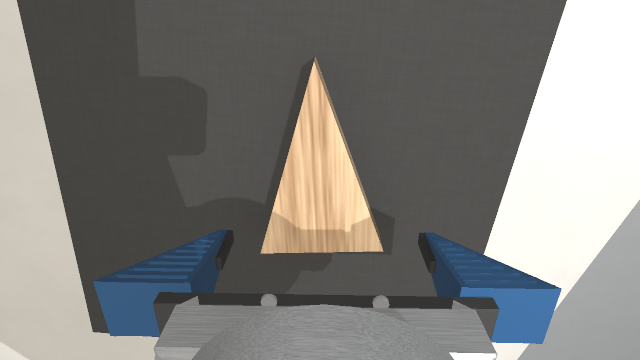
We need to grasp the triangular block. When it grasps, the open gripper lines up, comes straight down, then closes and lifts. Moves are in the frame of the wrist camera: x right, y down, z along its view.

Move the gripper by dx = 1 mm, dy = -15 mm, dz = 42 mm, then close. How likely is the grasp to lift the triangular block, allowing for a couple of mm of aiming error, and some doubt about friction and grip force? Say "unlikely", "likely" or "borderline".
borderline
